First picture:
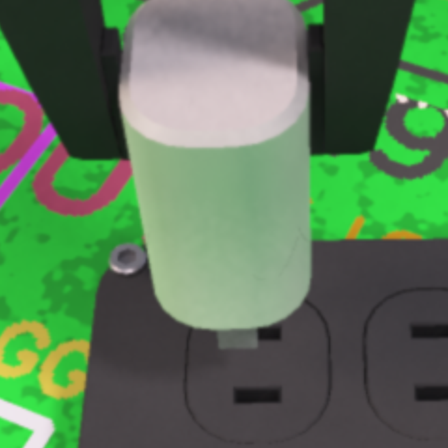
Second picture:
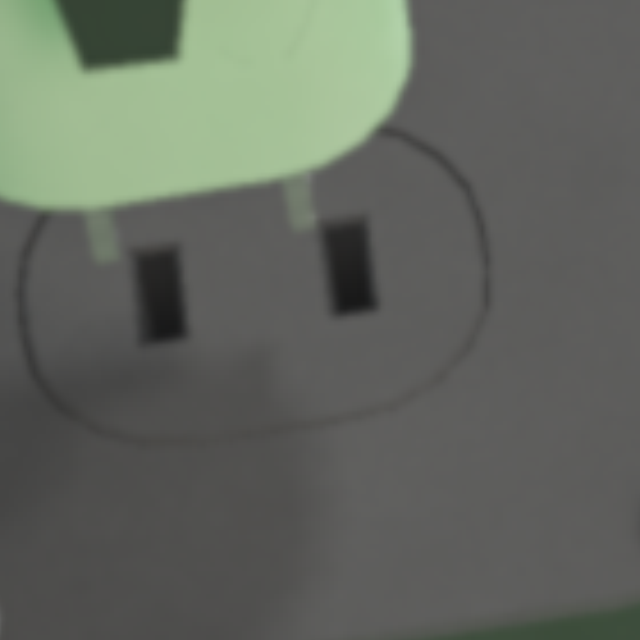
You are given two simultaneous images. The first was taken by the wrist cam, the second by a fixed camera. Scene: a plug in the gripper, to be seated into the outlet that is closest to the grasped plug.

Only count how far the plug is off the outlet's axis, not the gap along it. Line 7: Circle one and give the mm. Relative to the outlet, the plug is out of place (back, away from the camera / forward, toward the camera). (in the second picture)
Forward, toward the camera, 2.6 mm
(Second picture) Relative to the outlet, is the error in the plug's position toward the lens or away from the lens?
Toward the lens
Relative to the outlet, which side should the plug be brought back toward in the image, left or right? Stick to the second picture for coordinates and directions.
Right
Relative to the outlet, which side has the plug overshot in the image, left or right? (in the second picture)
Left
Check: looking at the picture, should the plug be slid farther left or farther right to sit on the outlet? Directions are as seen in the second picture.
Farther right
